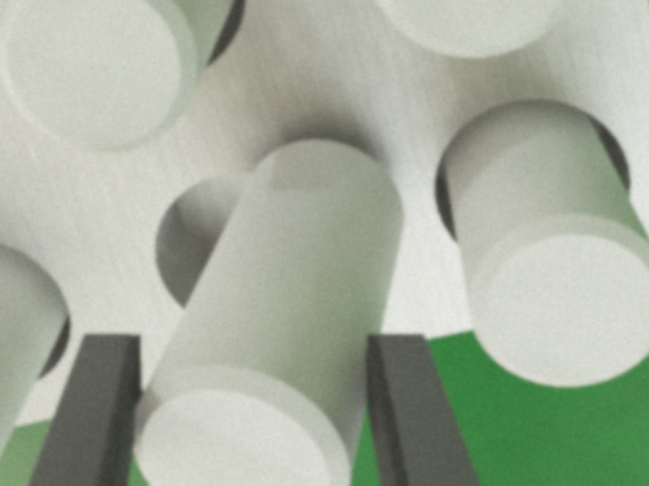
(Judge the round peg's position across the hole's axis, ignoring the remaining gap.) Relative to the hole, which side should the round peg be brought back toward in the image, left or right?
Left
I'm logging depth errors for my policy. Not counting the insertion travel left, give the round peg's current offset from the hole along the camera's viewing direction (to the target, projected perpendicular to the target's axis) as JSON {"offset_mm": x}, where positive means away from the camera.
{"offset_mm": -14.2}
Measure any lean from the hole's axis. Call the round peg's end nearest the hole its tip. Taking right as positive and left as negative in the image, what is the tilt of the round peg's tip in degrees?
7.7°
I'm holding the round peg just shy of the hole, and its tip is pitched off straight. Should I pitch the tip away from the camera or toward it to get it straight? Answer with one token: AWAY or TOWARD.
AWAY
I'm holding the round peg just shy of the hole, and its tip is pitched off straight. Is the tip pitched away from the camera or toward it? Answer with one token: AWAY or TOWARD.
TOWARD
